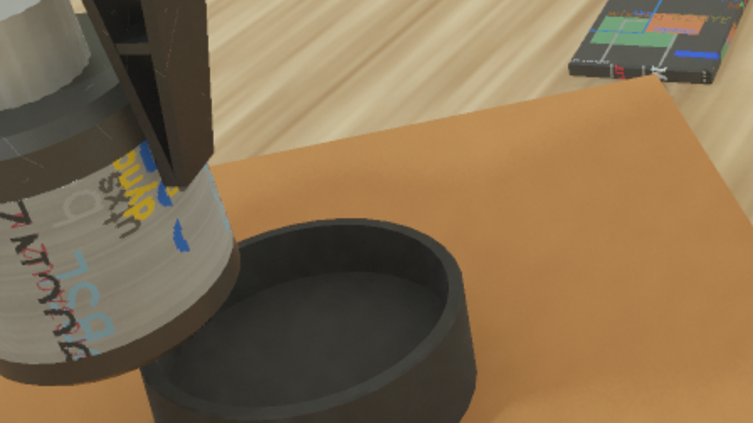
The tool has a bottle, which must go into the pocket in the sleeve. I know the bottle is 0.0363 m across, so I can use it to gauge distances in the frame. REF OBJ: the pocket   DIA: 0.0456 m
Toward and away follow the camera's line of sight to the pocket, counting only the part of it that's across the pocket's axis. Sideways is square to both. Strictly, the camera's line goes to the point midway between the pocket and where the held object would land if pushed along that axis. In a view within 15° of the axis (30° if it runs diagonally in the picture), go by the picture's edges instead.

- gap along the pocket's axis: 13 mm
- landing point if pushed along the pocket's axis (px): (137, 377)
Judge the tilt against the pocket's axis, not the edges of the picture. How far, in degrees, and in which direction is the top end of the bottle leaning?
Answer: 5° to the left
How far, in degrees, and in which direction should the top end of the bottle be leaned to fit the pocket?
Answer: 5° to the right
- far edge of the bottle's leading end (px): (108, 247)
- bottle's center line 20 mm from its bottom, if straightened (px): (84, 191)
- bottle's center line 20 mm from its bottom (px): (71, 196)
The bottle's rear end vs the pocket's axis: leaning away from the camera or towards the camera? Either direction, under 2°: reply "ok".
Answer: ok
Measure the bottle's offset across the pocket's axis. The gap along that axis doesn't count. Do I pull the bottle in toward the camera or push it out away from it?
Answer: Push it out away from the camera, 5 mm.
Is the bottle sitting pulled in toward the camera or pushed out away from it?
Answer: Pulled in toward the camera, 5 mm.
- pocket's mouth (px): (303, 307)
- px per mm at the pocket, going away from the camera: 3.7
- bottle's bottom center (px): (117, 306)
